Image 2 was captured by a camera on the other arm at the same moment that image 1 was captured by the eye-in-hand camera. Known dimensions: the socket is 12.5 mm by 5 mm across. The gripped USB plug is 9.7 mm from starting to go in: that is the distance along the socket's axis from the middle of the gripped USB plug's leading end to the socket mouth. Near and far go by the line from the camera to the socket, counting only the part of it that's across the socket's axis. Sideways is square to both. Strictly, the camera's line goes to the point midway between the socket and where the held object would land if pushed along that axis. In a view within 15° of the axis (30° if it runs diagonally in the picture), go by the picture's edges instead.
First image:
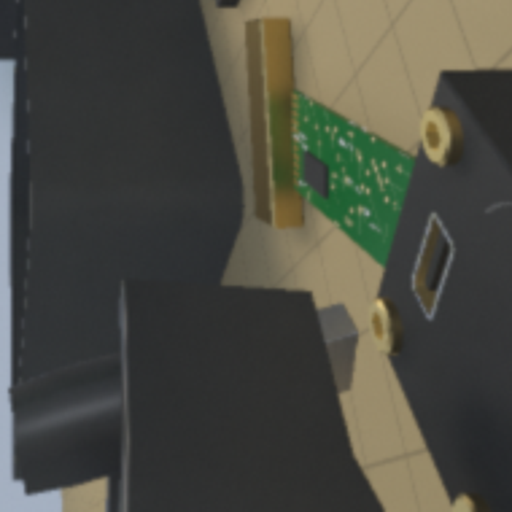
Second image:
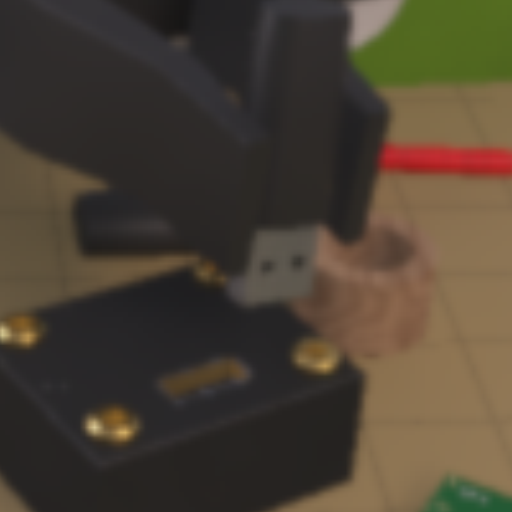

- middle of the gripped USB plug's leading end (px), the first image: (347, 346)
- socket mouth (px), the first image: (431, 266)
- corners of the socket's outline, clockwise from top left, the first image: (434, 214), (452, 247), (429, 318), (412, 284)
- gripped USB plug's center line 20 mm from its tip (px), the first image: (200, 388)
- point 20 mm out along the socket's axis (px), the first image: (279, 275)
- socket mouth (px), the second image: (204, 379)
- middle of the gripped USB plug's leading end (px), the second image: (269, 295)
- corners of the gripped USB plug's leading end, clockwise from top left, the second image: (225, 294), (294, 284), (312, 296), (242, 306)
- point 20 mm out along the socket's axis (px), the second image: (215, 260)
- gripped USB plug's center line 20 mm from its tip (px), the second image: (286, 164)
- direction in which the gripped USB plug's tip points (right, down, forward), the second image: [-0.13, 0.94, 0.32]
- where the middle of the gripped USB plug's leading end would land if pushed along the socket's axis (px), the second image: (262, 351)
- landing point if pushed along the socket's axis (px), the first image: (418, 341)
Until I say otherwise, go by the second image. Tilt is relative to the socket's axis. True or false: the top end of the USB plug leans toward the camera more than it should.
False
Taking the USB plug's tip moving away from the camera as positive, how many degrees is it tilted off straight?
-10°
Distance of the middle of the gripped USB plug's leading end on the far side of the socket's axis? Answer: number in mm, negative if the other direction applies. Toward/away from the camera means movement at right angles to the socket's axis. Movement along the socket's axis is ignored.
+8.5
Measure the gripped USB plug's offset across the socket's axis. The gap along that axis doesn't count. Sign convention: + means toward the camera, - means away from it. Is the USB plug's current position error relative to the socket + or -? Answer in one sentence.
The error is -.
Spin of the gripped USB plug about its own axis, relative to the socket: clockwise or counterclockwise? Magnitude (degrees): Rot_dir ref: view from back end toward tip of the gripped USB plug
clockwise, 2 degrees
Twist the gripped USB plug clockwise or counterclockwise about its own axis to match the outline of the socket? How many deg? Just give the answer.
counterclockwise, 2 degrees
